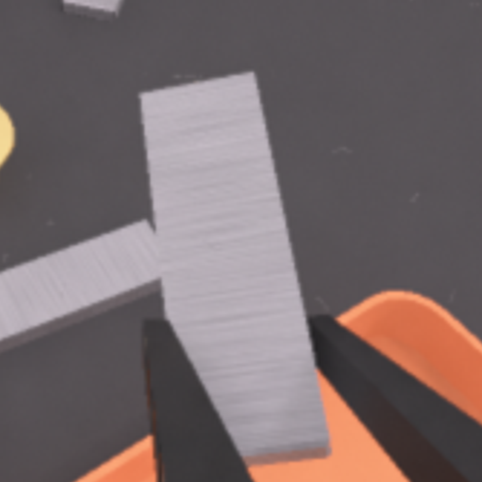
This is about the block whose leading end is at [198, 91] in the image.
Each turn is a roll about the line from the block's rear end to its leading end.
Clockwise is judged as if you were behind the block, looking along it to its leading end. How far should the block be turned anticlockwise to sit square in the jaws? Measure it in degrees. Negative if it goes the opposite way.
-16

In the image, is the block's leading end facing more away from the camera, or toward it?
away
